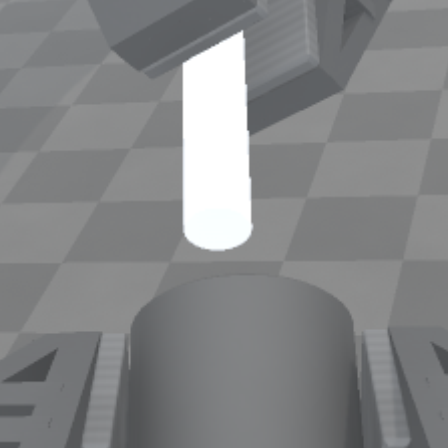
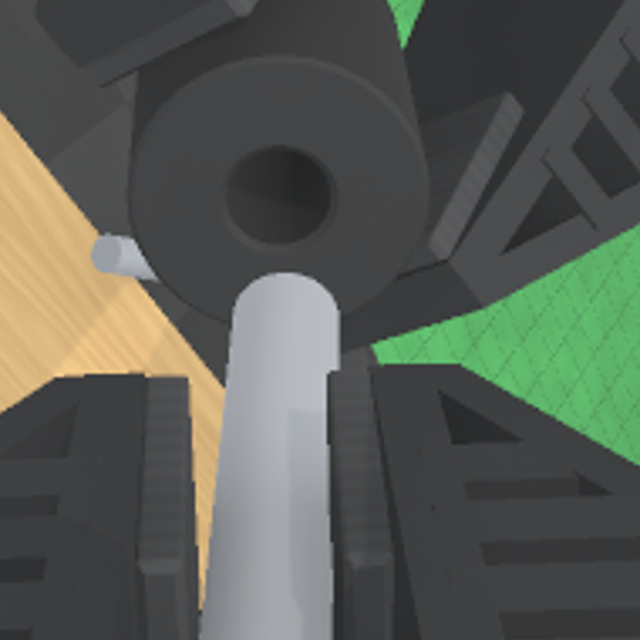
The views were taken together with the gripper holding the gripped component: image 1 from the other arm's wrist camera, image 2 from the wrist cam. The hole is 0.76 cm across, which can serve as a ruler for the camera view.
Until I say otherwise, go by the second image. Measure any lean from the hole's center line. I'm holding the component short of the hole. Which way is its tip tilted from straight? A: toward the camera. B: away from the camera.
A

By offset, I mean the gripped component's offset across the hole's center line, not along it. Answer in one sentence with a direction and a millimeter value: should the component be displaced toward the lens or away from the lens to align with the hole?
It should be displaced 2.7 mm toward the lens.

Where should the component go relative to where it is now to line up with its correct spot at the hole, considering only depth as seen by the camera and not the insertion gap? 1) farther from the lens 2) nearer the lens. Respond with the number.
2

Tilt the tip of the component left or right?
Left

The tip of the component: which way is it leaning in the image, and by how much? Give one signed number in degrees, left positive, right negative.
-4°
